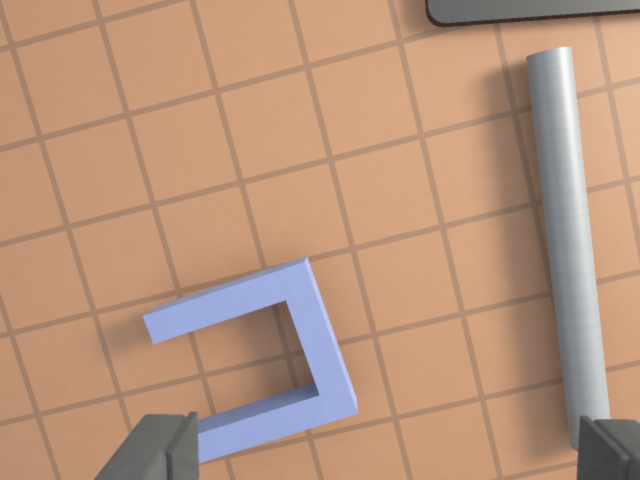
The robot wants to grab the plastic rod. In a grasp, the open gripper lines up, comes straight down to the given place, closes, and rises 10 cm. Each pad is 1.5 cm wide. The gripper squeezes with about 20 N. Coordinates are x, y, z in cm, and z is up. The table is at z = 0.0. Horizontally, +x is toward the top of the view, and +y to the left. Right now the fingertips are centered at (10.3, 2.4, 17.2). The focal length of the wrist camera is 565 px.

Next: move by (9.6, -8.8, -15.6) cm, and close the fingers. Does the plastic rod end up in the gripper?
No

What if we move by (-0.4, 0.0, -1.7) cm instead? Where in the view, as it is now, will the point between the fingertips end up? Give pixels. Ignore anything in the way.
(379, 428)
